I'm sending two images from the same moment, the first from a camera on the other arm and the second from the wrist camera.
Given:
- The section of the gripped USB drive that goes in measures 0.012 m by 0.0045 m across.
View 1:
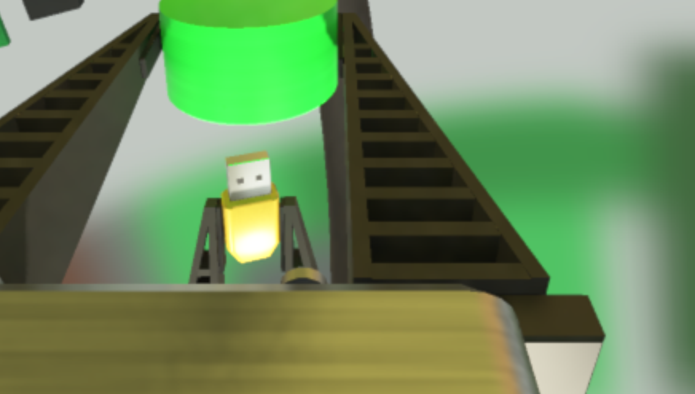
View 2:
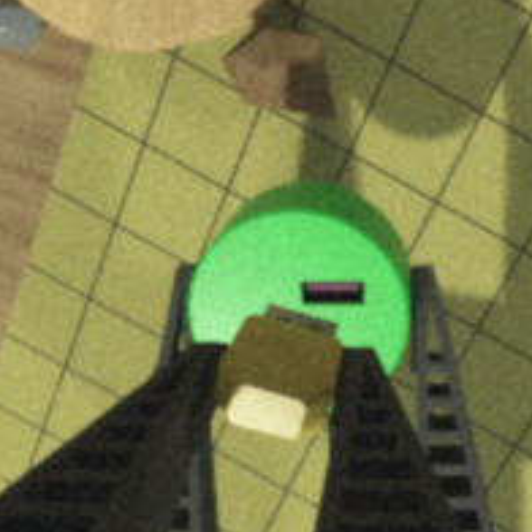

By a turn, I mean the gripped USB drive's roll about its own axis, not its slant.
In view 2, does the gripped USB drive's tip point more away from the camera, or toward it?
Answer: Away
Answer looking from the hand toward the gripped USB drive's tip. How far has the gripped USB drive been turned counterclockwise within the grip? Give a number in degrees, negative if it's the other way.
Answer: -15.4
